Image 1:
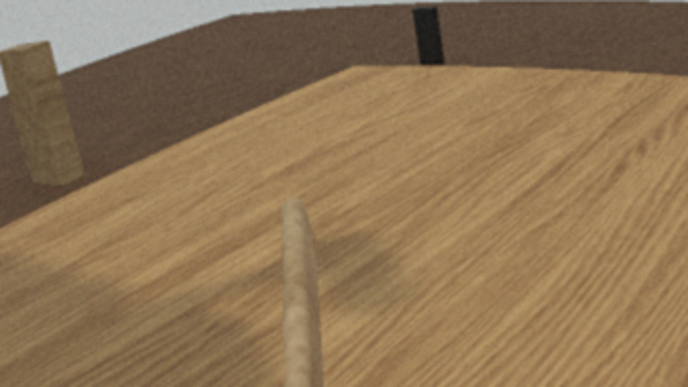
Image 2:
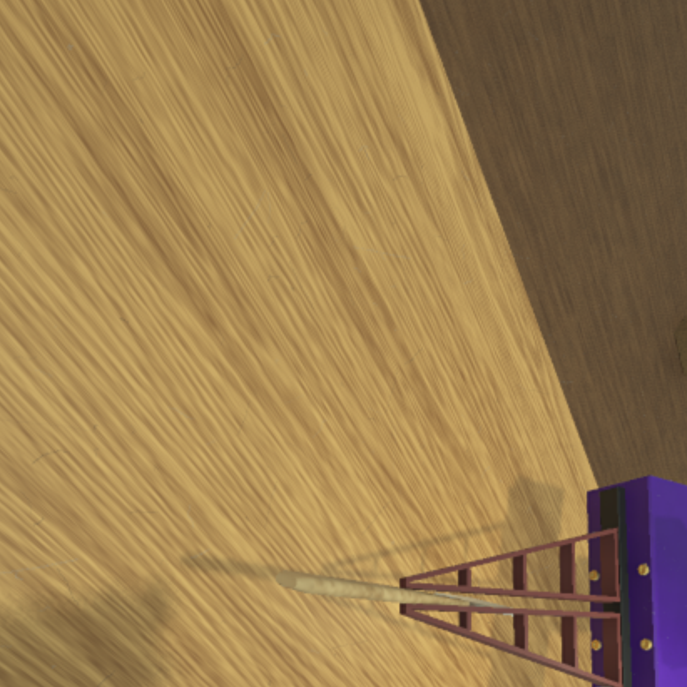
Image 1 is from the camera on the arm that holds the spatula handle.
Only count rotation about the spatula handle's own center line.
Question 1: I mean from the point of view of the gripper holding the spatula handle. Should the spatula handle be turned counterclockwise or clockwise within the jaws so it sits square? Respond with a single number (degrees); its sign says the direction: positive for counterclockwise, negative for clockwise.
-15
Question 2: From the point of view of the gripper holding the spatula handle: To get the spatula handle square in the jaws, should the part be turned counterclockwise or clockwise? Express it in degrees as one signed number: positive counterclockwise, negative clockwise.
-15
